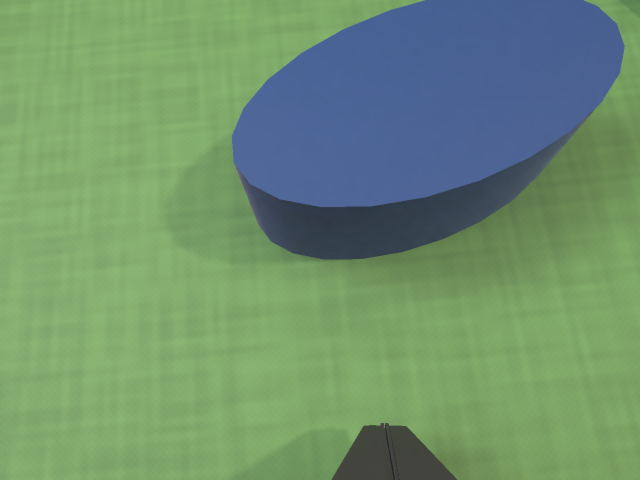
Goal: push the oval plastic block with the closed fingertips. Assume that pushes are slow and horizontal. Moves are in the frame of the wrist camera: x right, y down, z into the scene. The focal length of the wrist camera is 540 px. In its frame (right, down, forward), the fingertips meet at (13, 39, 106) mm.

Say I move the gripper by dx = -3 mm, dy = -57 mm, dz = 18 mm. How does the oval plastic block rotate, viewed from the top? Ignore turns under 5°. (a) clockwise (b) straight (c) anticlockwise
a

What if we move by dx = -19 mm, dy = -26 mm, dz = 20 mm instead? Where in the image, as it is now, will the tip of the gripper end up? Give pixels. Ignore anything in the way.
(293, 292)

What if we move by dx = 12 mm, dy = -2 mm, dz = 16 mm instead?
(427, 402)

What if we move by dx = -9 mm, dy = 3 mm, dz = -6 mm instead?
(339, 466)
